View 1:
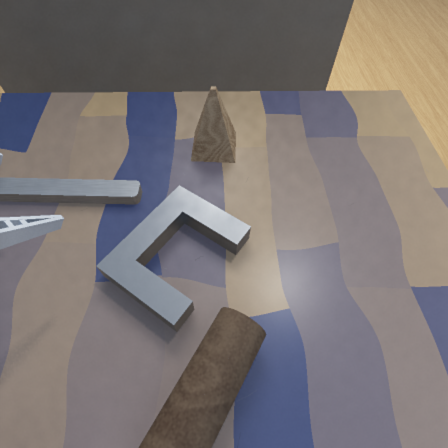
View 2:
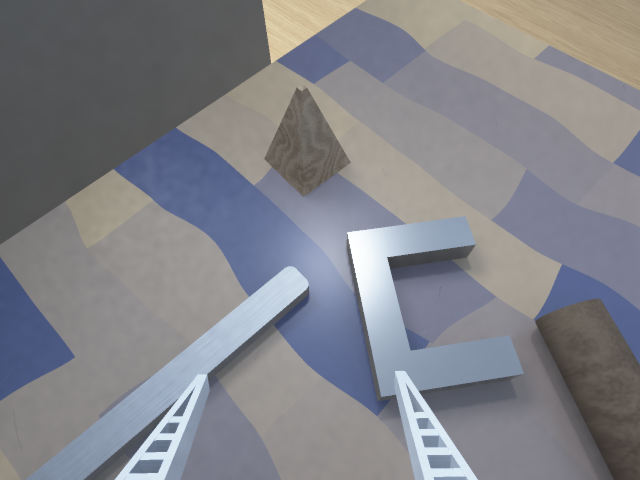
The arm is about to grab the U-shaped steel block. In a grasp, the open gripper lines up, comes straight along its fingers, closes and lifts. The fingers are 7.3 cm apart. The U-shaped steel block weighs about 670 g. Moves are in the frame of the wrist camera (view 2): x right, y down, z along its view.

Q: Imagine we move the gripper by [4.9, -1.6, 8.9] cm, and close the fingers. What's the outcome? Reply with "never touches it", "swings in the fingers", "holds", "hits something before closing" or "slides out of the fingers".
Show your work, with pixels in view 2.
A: Open fingertips: [329, 304] and [448, 302]
Their height above the table: 0.9 cm
Way in: clear.
The fingers overlap it by 2.0 cm from their tips.
Width at the pads: 2.3 cm
Once gripped, the pads press on it head-on.
Weight: about 670 g
Center of mass: [412, 304]
The pads can hold that.
Answer: holds

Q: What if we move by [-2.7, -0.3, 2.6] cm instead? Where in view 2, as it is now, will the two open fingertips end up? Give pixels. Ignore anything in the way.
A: [164, 355] and [324, 352]

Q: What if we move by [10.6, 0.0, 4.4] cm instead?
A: [444, 351] and [591, 348]

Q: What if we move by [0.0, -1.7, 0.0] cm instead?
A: [208, 339] and [394, 335]

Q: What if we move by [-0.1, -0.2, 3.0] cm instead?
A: [222, 355] and [379, 352]
